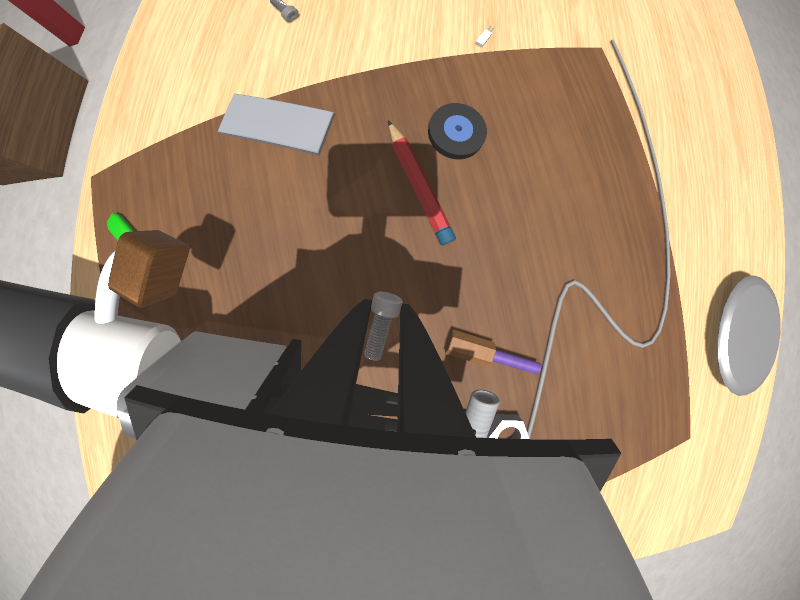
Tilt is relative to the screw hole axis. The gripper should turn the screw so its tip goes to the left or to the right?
So the tip goes to the right.
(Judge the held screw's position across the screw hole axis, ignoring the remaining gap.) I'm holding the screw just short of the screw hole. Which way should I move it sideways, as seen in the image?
Right.
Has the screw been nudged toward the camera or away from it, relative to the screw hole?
Toward it
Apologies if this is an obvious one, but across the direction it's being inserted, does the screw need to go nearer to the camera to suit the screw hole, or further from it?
further
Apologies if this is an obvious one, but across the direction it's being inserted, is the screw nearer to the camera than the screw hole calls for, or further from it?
nearer
